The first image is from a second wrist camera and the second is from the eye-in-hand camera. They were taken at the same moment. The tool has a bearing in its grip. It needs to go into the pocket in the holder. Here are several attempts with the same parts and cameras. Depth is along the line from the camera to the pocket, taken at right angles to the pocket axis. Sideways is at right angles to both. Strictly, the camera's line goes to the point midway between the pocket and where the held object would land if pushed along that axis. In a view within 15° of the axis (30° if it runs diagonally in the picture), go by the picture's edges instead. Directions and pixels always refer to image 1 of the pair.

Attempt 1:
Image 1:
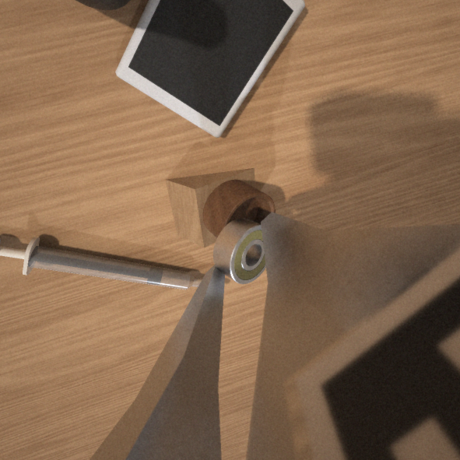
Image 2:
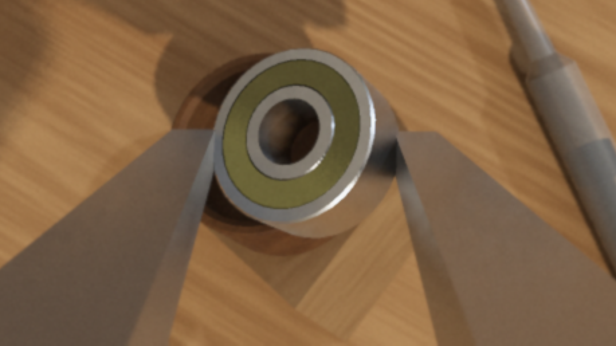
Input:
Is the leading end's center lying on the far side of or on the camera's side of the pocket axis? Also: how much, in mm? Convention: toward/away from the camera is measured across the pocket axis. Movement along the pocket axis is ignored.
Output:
Camera's side, 3 mm
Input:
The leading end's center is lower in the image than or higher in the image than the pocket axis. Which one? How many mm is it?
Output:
Lower, 12 mm
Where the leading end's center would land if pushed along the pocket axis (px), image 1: (231, 242)
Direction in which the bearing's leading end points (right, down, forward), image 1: [-0.69, -0.23, 0.68]

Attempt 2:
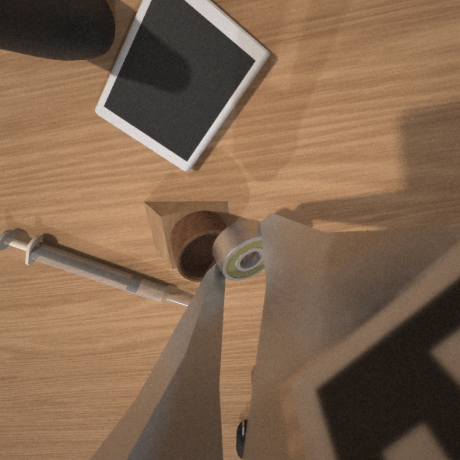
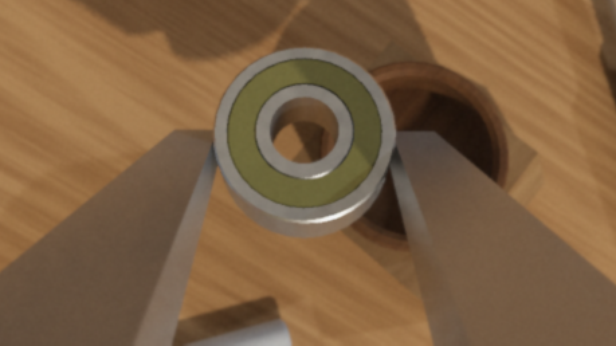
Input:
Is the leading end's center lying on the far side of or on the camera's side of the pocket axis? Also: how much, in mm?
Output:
Camera's side, 7 mm
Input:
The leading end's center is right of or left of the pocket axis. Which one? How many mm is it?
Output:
Right, 15 mm
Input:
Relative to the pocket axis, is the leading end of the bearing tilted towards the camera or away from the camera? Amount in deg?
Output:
Towards, 10°
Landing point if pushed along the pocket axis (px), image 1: (232, 230)
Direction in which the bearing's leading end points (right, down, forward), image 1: [-0.42, -0.58, 0.70]

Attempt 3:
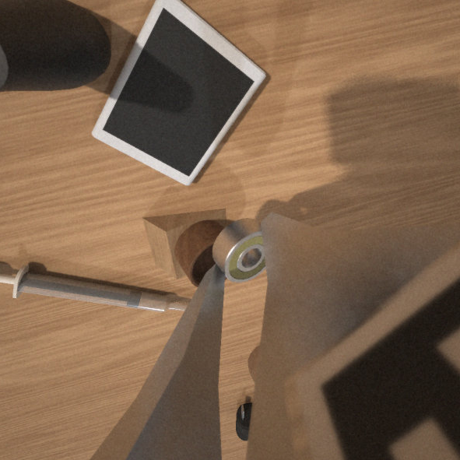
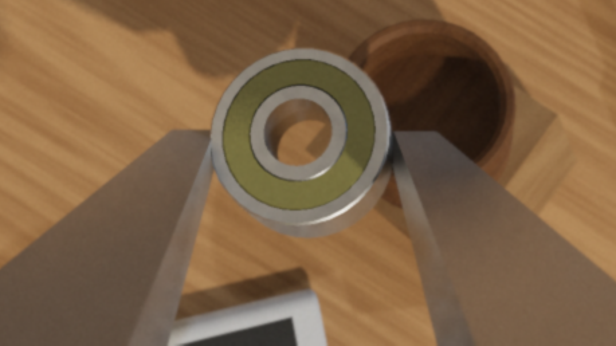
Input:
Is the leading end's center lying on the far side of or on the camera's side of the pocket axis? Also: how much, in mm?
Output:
Camera's side, 15 mm
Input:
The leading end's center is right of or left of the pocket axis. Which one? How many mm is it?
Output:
Right, 13 mm
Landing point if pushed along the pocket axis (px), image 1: (224, 229)
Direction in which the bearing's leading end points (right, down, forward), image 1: [-0.52, -0.45, 0.73]

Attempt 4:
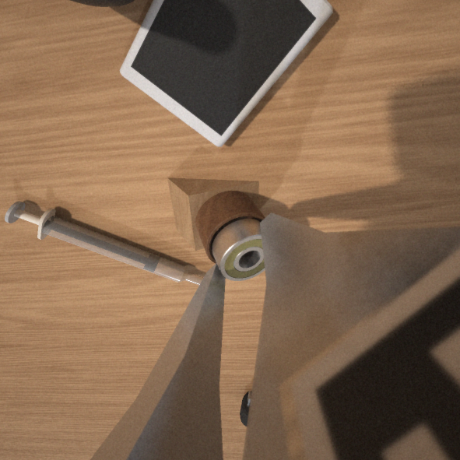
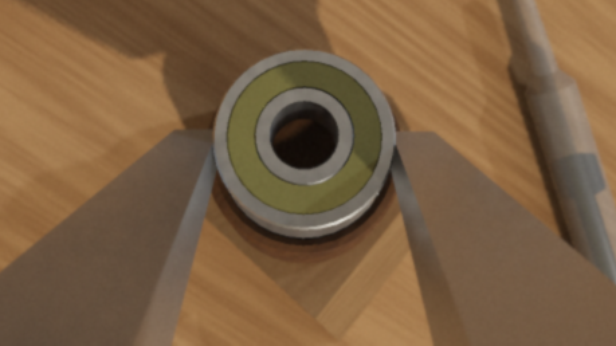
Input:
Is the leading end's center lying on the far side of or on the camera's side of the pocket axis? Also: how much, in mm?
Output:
0 mm
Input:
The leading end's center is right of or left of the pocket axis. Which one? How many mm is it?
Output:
0 mm
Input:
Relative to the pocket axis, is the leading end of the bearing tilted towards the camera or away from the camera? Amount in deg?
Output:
0°
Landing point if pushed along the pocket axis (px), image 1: (239, 241)
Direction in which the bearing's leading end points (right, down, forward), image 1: [-0.37, -0.54, 0.75]
